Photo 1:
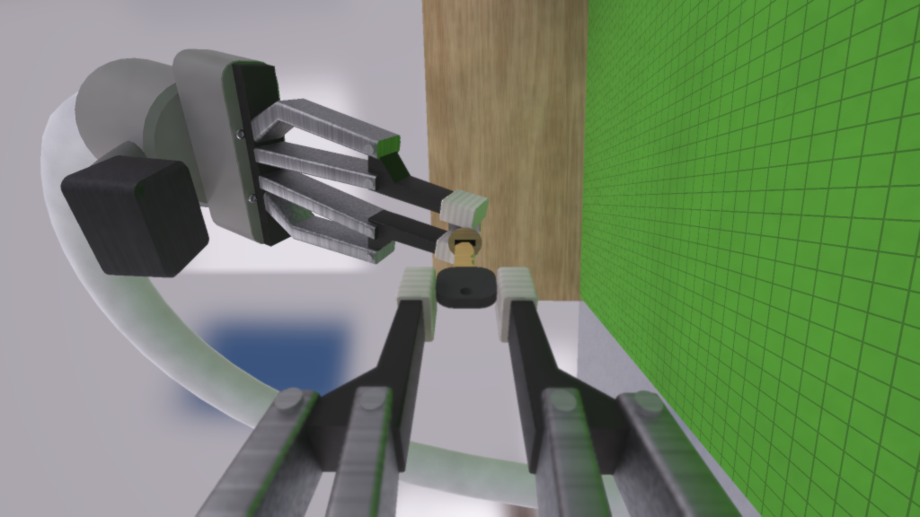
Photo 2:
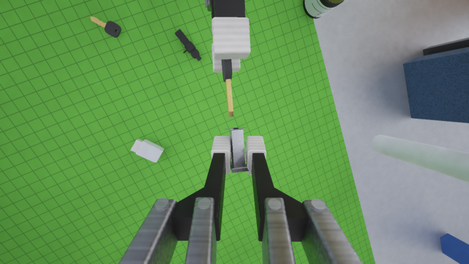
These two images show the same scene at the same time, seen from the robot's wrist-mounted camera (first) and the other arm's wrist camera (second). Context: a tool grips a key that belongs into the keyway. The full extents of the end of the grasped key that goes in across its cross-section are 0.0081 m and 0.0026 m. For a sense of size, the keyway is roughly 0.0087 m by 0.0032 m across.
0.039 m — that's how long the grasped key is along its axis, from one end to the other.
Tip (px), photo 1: [465, 245]
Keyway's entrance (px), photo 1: [465, 243]
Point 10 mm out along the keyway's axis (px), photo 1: [465, 254]
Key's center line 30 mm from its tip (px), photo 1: [466, 286]
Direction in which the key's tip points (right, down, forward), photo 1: [0.01, -0.47, 0.88]
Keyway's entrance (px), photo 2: [235, 128]
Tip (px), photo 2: [230, 116]
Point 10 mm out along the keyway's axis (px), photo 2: [234, 111]
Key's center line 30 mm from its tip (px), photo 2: [226, 63]
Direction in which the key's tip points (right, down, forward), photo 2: [0.08, 0.99, 0.10]
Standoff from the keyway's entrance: 6.9 mm
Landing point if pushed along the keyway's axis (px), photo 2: [231, 128]
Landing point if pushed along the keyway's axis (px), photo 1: [465, 237]
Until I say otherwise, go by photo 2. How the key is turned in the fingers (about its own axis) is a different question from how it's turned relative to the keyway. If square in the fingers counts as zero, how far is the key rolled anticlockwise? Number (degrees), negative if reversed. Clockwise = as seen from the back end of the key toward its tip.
0
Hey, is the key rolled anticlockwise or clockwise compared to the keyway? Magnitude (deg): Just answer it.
0°
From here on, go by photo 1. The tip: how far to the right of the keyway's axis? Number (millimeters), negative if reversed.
0.2
